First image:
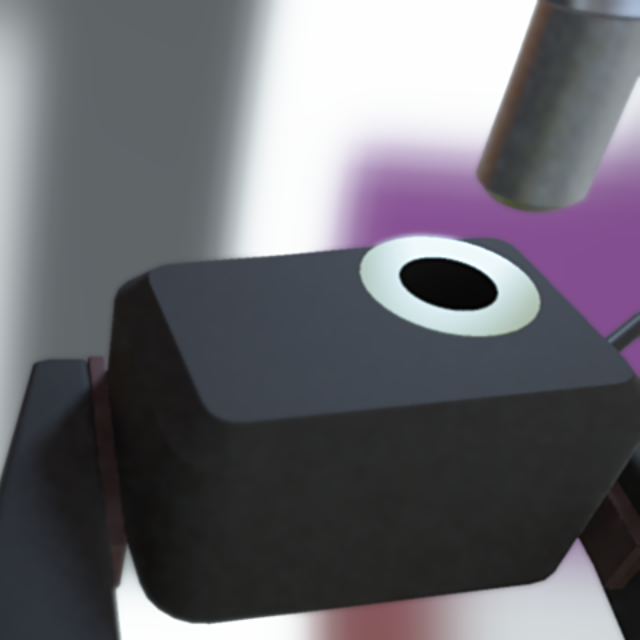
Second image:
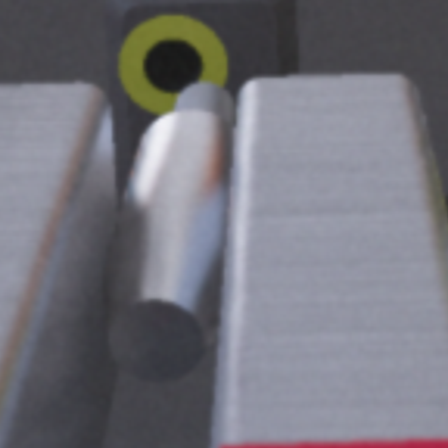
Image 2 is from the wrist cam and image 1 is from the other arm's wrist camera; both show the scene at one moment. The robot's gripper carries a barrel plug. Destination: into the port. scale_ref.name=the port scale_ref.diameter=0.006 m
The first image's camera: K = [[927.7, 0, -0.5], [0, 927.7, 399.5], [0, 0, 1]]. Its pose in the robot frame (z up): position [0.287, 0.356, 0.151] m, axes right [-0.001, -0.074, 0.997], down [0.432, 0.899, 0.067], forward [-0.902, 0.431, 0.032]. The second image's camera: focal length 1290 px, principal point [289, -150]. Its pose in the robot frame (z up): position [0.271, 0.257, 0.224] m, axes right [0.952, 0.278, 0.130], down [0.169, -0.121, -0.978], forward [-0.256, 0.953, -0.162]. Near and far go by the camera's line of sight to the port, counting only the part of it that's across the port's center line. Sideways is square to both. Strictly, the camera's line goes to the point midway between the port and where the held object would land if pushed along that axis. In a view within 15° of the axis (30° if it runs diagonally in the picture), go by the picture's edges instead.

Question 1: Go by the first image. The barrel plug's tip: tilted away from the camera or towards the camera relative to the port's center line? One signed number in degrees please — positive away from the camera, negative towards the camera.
-1.5
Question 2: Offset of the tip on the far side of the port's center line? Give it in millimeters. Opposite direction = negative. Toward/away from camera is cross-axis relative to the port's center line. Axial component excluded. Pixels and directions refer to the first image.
-3.1
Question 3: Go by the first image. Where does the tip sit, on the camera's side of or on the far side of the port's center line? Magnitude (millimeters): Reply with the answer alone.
3.1 mm to the camera's side
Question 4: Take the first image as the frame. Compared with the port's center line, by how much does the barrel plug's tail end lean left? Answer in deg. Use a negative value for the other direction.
1.3
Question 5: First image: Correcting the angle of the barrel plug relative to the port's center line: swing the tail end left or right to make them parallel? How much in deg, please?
1.3 degrees right
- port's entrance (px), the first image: [447, 283]
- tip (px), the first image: [524, 195]
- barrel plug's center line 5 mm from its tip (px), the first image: [560, 106]
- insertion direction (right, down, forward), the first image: [0.01, 0.73, 0.68]
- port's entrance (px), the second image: [173, 66]
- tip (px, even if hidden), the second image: [206, 106]
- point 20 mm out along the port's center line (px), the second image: [153, 162]
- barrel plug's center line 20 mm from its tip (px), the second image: [182, 218]
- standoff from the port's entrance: 8.5 mm
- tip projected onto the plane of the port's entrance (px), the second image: [211, 68]
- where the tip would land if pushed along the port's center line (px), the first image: [471, 319]
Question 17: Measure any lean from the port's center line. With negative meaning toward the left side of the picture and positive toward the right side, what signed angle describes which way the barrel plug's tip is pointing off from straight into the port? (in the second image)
+1.9°
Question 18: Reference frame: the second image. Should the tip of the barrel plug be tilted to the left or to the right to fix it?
The tip should be tilted to the left.
